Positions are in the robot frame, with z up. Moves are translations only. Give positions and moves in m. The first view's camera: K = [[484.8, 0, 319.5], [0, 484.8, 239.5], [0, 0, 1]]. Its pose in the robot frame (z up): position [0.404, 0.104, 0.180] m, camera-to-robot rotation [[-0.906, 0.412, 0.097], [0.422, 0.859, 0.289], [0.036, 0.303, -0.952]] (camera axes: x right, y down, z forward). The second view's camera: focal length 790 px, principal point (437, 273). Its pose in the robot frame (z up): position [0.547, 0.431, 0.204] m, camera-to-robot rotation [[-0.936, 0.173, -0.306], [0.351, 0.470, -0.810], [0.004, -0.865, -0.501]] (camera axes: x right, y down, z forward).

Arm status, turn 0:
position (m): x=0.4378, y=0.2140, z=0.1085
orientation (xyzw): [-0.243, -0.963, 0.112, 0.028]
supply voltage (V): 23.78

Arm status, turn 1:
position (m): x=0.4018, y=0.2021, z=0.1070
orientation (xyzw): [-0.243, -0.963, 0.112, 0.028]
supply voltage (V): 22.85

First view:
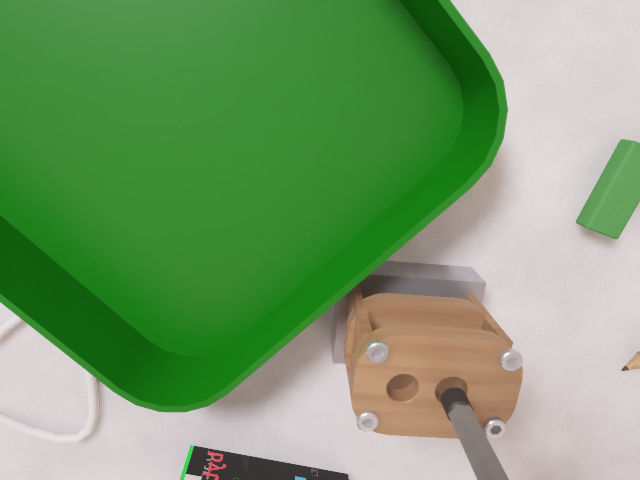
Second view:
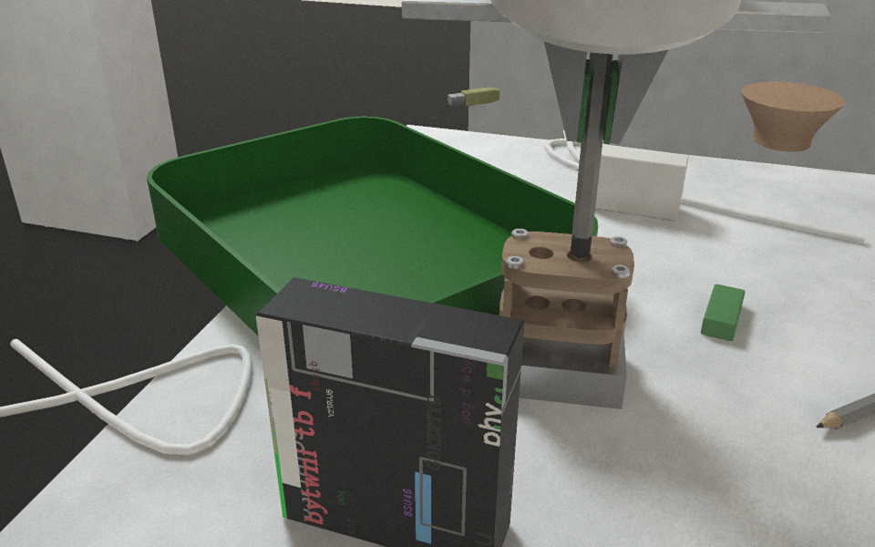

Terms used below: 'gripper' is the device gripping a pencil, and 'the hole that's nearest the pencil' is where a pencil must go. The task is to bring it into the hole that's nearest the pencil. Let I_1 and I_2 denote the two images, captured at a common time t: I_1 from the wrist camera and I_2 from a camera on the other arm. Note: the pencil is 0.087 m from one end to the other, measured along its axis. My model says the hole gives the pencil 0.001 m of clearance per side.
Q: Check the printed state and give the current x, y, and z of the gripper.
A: x=0.4018, y=0.2021, z=0.1070
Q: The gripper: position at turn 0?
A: x=0.4378, y=0.2140, z=0.1085
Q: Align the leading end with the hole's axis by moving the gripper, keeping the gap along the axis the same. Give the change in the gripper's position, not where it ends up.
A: x=-0.0004, y=-0.0008, z=0.0000
